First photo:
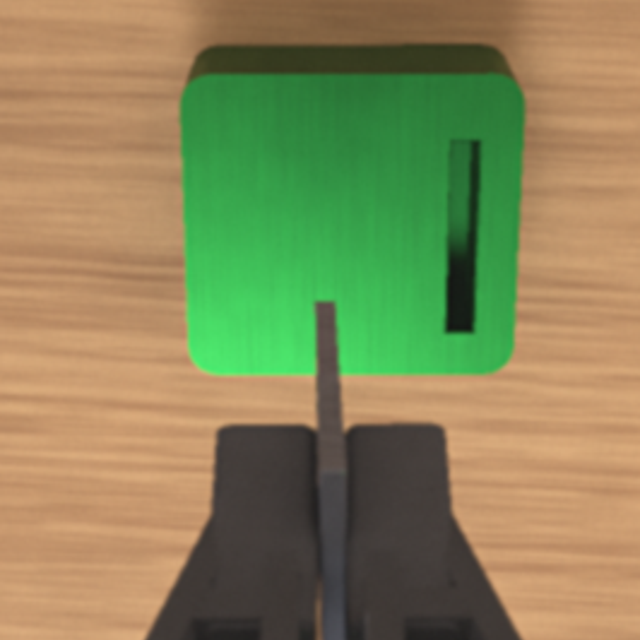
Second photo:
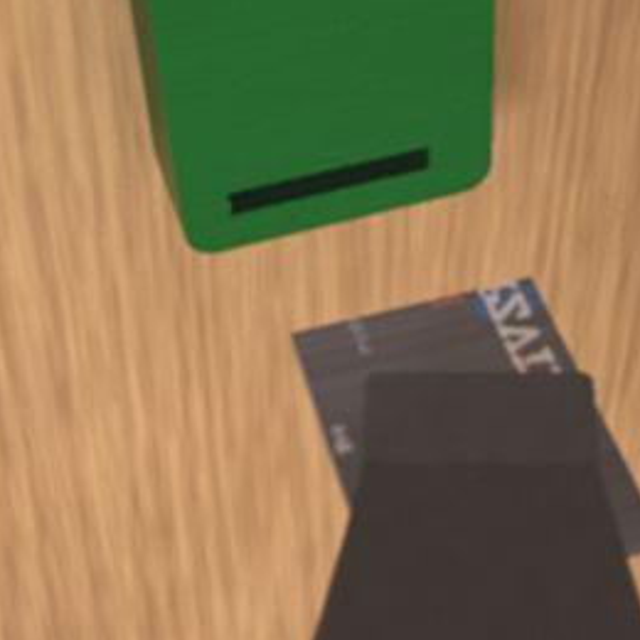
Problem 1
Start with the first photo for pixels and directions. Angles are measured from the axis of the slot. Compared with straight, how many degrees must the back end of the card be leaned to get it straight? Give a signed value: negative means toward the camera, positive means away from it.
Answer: -3°
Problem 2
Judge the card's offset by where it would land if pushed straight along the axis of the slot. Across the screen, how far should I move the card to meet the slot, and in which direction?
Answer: 17.5 mm to the right
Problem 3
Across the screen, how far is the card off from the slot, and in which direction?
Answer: 17.5 mm to the left
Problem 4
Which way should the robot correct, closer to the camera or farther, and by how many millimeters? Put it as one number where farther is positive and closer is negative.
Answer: -1.2 mm
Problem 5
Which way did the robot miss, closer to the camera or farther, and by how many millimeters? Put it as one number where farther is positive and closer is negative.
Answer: +1.2 mm
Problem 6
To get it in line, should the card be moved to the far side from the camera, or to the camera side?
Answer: To the camera side, 1.2 mm.
